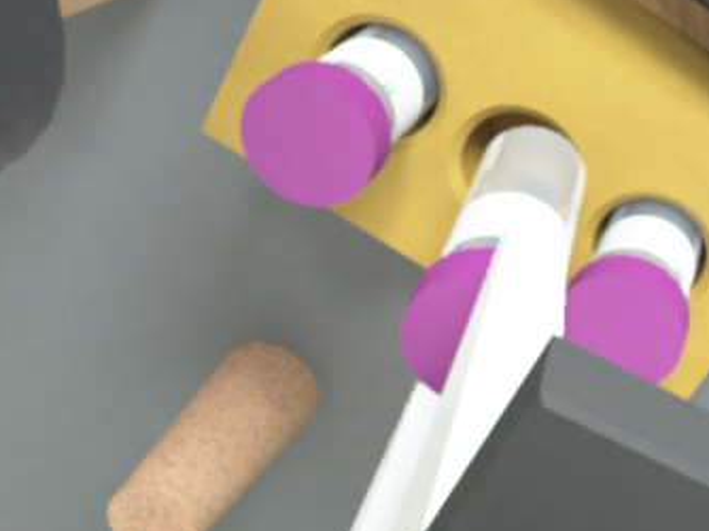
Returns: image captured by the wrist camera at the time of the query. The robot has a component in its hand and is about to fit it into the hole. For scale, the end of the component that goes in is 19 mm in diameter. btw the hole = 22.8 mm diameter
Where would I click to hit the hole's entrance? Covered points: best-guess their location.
[515, 172]
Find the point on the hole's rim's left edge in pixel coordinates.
[457, 169]
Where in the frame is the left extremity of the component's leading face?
[487, 172]
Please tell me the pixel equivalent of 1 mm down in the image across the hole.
4.9
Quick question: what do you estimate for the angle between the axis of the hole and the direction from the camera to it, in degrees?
26
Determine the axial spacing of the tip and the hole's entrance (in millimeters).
8
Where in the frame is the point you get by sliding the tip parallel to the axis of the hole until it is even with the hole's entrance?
[544, 157]
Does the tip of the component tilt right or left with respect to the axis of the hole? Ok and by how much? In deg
6 degrees left
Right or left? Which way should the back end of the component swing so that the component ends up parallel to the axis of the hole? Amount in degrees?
6 degrees left
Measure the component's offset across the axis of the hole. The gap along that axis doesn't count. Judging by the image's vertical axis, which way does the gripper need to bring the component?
Down
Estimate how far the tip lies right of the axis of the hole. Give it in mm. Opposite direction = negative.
6
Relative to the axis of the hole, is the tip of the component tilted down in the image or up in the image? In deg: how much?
4 degrees up
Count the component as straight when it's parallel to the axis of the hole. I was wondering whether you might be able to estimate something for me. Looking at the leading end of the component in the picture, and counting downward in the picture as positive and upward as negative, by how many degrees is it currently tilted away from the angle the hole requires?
-4°
